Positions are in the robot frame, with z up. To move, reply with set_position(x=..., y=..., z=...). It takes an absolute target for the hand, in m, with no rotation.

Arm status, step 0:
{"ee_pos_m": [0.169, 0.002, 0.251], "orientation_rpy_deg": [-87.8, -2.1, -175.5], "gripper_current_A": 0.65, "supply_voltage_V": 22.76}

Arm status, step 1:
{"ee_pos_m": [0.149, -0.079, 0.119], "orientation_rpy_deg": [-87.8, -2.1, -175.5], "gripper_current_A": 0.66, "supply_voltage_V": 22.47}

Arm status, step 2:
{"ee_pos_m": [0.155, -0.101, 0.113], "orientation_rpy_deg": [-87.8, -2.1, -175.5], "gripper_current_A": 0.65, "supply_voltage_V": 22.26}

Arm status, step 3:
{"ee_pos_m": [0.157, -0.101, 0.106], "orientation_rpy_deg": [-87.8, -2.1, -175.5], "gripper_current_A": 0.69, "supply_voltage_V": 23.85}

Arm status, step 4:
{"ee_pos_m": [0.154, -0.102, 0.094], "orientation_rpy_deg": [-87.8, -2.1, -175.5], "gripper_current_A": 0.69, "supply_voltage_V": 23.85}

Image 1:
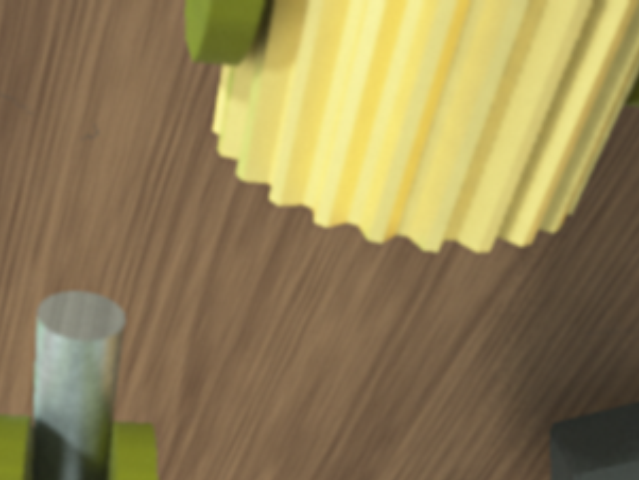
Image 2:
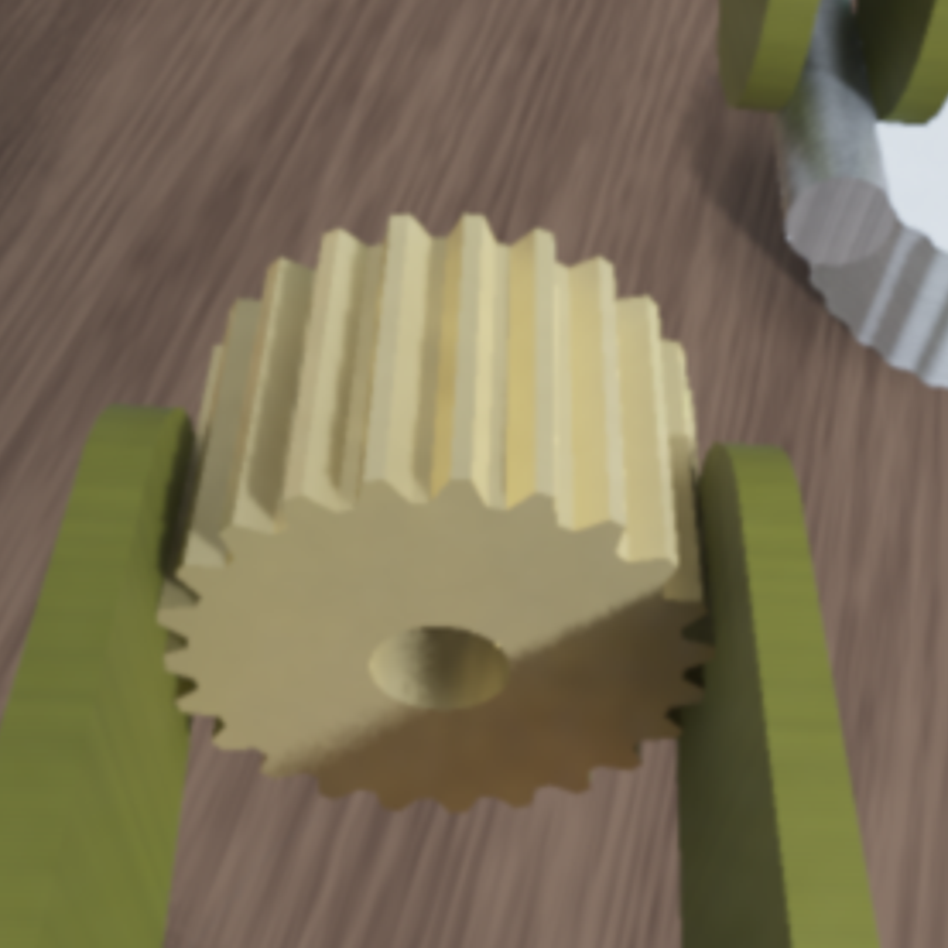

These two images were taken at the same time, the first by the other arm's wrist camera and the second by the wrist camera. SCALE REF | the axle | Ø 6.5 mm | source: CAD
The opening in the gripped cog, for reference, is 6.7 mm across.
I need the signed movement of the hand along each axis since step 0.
[-0.015, -0.104, -0.157]
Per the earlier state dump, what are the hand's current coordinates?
[0.154, -0.102, 0.094]
